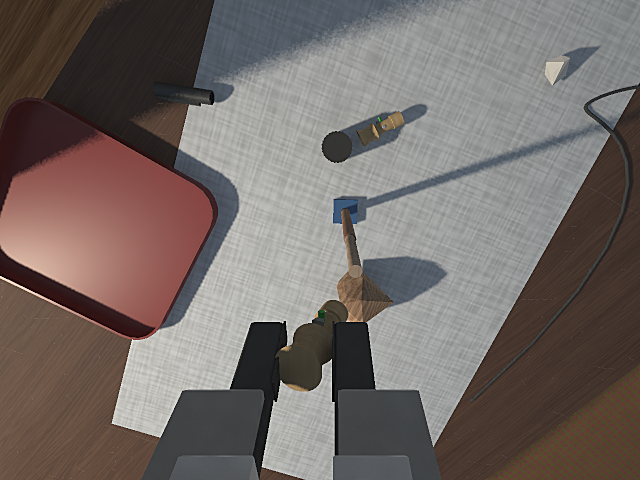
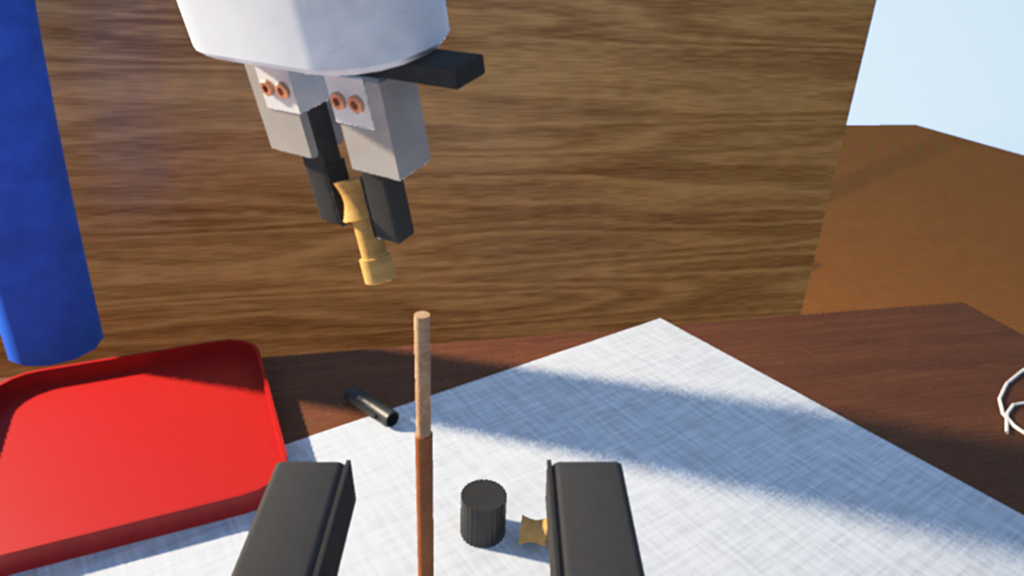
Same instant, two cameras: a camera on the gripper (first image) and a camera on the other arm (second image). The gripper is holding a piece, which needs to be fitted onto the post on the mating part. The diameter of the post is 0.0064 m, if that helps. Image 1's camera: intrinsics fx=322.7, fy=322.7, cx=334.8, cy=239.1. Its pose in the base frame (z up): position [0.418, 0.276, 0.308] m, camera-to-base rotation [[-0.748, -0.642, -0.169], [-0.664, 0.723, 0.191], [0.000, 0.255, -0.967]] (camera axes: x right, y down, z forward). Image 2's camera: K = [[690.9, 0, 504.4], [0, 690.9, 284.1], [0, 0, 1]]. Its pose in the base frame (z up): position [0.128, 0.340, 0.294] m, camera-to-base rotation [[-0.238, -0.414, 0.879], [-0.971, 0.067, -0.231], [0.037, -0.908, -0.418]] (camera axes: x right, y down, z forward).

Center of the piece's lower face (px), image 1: [334, 312]
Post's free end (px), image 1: [355, 271]
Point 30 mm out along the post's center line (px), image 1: [360, 299]
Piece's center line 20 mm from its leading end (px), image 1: [319, 336]
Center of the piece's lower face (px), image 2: [381, 280]
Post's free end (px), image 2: [421, 314]
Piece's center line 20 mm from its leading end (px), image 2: [368, 230]
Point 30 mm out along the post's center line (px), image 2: [420, 245]
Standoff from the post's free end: 17 mm
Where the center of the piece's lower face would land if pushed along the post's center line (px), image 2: [382, 318]
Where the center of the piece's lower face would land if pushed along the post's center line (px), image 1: [334, 295]

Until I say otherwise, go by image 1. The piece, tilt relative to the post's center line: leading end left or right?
Right

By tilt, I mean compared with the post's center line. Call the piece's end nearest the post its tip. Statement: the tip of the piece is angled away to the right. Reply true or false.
true

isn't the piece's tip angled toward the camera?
no

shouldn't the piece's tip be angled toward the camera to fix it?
yes

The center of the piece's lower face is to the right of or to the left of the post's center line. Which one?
Left

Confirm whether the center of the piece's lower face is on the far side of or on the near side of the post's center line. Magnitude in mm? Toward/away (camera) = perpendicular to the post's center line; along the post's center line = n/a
Far side, 12 mm

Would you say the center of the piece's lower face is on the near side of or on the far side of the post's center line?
Far side
